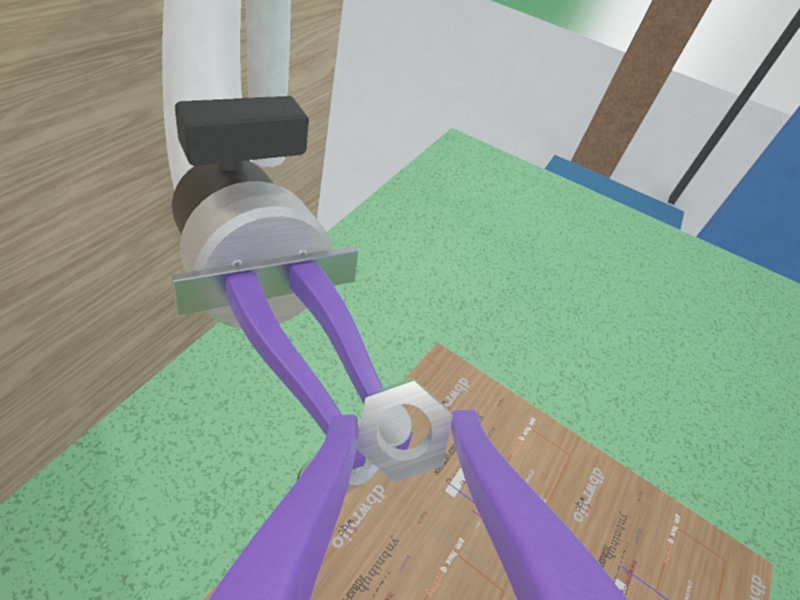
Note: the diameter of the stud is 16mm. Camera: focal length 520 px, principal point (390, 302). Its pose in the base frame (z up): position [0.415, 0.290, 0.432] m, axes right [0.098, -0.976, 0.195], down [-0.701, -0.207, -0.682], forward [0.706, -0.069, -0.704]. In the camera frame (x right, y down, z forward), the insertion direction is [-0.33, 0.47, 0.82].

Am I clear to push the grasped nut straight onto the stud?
Not yet. Swing the grasped nut's back end 18.5° right and 26.6° toward the top of the picture, pivoting on its leading end. Shift the grasped nut 3.8 mm toward the top of the picture. Then guide it straight on.
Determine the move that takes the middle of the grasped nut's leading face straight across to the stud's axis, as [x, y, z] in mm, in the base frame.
[3.6, 0.7, 0.9]
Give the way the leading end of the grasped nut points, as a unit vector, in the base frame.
[0.66, -0.10, -0.74]
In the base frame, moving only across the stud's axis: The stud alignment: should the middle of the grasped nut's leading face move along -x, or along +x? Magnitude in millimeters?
3.6 mm +x
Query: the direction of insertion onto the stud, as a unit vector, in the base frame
[0.21, 0.17, -0.96]
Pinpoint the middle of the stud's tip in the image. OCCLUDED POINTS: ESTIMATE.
(391, 422)
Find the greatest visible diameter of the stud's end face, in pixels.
44
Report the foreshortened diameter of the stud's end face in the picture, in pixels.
39
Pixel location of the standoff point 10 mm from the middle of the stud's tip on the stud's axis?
(401, 413)
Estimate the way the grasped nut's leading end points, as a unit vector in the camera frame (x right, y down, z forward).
[0.02, 0.06, 1.00]
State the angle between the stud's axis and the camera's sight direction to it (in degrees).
25.8
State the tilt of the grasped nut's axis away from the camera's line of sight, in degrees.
9.6
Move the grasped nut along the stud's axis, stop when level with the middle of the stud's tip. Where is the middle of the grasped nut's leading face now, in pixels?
(391, 433)
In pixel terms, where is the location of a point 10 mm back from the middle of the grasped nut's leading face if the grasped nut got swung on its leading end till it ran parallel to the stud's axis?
(415, 414)
